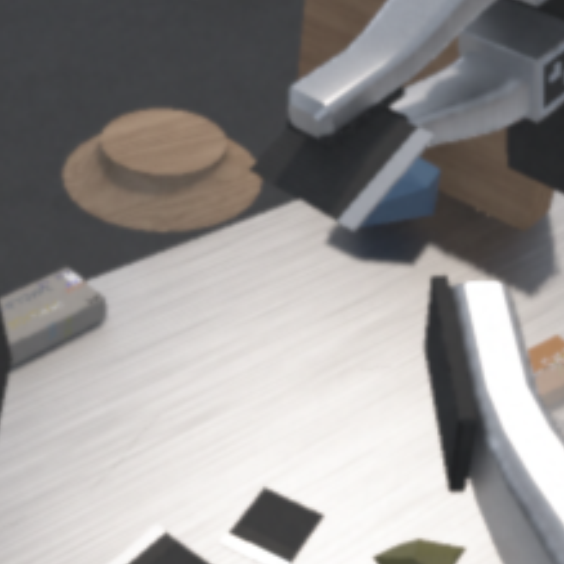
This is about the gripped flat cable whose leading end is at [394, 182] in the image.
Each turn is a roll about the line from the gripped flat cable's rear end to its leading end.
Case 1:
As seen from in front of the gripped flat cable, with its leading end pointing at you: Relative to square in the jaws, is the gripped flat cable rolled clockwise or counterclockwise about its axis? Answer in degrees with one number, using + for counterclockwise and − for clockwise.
17
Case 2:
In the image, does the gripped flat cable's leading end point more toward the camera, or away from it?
Toward
